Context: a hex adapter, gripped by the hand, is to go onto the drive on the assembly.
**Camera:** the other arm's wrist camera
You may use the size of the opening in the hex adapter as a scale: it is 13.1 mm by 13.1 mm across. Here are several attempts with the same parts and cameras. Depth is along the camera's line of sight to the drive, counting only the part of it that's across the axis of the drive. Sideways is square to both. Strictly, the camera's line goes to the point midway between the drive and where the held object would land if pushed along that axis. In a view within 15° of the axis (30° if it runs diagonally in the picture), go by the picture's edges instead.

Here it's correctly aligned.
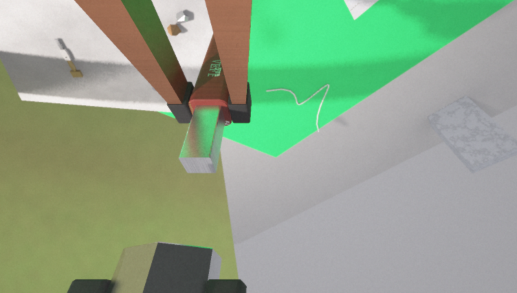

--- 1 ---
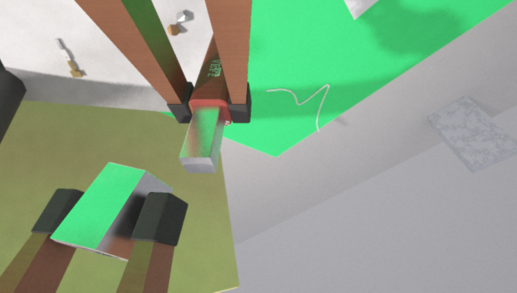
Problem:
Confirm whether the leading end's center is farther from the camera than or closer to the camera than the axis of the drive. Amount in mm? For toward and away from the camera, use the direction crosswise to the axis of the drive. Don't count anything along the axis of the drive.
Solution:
farther, 19.0 mm
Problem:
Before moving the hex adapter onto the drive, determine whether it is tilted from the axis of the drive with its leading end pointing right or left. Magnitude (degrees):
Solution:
right, 10.0 degrees
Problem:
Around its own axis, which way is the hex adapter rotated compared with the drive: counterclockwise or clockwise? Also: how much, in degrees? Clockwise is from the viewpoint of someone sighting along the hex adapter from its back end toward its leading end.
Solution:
counterclockwise, 25.4 degrees
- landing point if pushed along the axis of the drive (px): (143, 174)

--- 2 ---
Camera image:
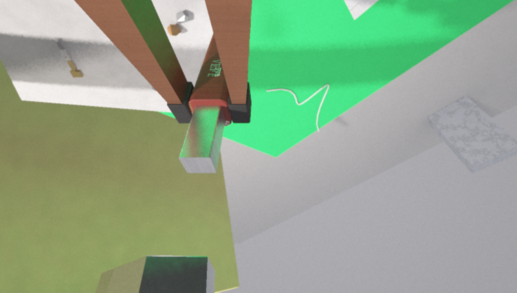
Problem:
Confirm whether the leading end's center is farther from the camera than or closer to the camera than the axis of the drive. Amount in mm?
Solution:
closer, 4.2 mm
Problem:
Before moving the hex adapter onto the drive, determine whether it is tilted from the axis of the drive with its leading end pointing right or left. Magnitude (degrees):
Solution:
left, 6.7 degrees
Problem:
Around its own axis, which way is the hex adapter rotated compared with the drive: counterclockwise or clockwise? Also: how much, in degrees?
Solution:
clockwise, 3.5 degrees
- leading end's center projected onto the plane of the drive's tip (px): (194, 159)

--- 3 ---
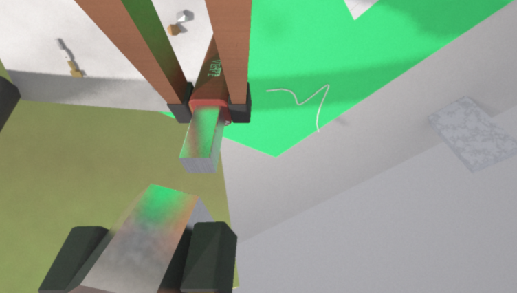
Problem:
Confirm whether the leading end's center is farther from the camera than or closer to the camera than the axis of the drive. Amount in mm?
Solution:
closer, 0.8 mm
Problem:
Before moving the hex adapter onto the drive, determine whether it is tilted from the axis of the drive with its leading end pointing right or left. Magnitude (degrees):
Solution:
right, 10.6 degrees
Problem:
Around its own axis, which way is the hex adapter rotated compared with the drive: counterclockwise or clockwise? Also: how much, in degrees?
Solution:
counterclockwise, 14.0 degrees
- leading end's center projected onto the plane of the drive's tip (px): (188, 162)

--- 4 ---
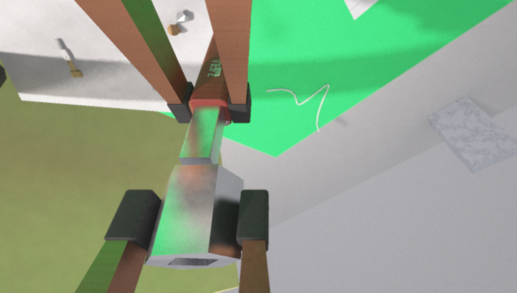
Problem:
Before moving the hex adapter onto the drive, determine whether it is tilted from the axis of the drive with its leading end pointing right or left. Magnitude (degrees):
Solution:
left, 2.9 degrees
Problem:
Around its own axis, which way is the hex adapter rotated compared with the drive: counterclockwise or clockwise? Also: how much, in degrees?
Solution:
clockwise, 30.3 degrees
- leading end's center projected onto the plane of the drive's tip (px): (208, 165)

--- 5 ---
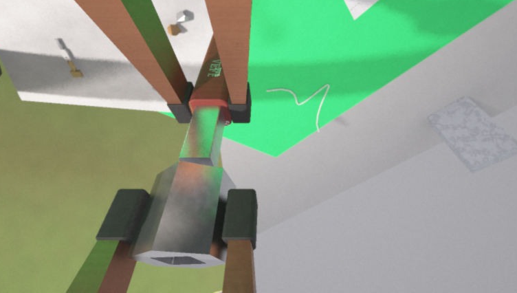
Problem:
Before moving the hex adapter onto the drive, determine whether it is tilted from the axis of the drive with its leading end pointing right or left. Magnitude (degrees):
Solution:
0.0 degrees
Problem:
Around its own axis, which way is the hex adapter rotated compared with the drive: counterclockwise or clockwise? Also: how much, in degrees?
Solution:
counterclockwise, 10.3 degrees
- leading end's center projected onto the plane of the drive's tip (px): (201, 165)
